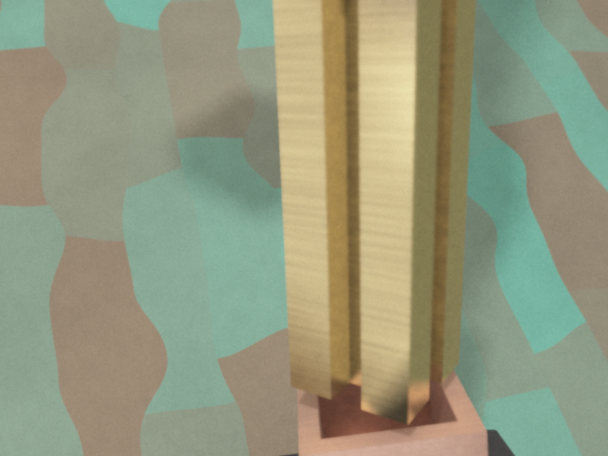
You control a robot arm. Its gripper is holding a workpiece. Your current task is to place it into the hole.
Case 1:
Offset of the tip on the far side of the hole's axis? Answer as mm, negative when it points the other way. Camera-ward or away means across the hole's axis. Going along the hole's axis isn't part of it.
0.0

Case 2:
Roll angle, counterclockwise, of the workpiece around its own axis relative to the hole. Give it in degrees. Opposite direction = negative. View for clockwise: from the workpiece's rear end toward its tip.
-35.6

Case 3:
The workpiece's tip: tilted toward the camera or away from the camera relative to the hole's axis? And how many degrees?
away, 0.8 degrees

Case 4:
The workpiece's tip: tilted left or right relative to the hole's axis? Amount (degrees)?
left, 5.0 degrees

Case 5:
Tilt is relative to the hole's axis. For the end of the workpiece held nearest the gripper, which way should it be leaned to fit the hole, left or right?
left

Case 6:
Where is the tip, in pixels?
[377, 374]

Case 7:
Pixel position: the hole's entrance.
[379, 393]

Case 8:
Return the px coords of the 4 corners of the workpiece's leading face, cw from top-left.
[290, 386], [354, 336], [459, 363], [408, 424]

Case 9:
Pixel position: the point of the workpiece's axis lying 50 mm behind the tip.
[378, 49]

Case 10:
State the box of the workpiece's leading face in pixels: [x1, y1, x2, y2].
[290, 336, 459, 424]

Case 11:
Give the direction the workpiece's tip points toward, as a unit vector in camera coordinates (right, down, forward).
[0.03, 0.95, 0.30]

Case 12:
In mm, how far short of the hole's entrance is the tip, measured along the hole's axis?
3.6 mm

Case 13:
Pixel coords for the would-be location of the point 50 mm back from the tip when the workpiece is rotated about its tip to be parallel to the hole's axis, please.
[345, 51]

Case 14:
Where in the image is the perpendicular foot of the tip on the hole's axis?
[377, 374]

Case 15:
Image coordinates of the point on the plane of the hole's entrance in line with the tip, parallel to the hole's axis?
[379, 393]
